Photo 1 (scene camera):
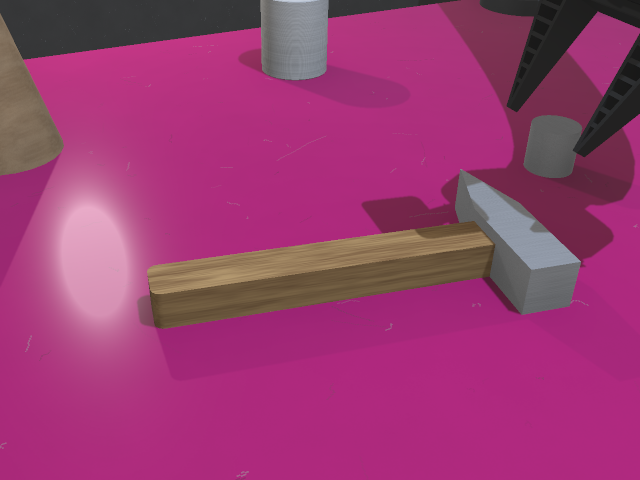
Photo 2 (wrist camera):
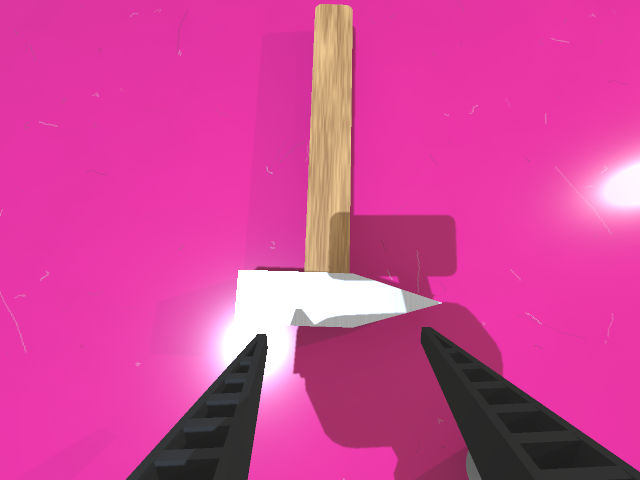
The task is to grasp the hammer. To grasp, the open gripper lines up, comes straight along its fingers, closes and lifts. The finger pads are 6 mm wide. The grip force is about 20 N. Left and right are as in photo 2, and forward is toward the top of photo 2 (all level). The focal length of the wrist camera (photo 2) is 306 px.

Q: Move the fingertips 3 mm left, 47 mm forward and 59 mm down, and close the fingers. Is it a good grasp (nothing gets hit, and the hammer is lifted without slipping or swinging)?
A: Yes.

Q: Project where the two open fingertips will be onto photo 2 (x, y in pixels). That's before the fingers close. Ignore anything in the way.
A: [280, 240] and [375, 237]

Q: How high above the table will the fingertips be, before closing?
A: 15 mm

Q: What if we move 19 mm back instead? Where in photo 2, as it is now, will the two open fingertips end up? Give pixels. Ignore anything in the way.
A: [265, 399] and [424, 392]
